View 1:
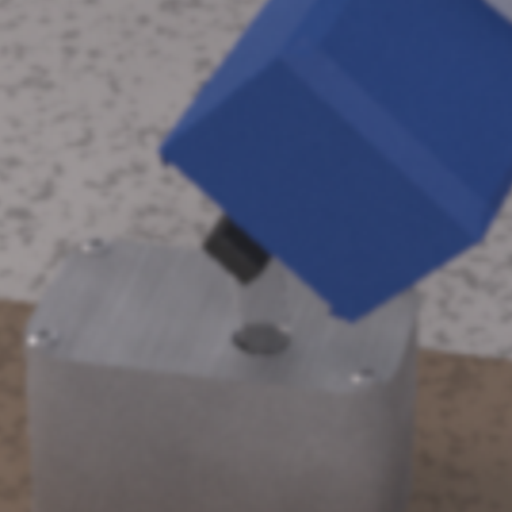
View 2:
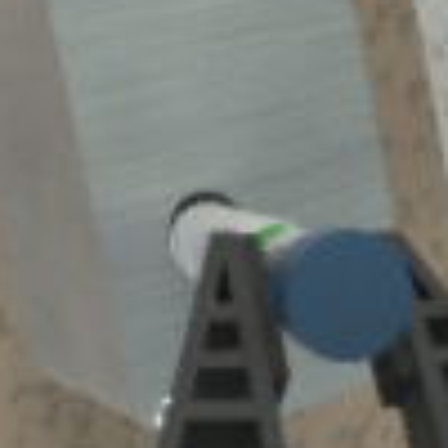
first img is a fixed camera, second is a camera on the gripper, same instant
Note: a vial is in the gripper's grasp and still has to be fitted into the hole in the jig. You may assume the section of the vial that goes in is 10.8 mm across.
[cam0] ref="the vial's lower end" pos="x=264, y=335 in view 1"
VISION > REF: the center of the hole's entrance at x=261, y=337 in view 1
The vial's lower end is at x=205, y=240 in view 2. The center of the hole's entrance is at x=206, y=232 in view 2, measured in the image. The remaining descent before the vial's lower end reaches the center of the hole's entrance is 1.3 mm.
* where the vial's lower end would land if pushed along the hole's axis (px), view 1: x=264, y=341
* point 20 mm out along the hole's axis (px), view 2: x=273, y=242
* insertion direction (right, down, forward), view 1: [-0.08, 0.88, 0.48]
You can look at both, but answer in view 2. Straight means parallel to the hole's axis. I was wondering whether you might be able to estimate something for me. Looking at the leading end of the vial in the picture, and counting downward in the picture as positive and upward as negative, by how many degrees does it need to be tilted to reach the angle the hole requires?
+3°
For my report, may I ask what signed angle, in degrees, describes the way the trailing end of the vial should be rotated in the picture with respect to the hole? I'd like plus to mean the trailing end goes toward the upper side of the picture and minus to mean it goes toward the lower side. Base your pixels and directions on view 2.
+3°
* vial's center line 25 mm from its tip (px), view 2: x=247, y=256
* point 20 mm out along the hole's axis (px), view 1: x=262, y=255
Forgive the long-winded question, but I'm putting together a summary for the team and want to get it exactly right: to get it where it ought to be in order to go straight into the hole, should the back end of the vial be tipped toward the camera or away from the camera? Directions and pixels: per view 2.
Away
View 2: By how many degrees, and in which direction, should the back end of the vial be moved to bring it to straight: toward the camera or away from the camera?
14°, away from the camera
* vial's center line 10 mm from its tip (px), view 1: x=260, y=301
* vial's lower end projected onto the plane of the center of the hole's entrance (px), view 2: x=201, y=239
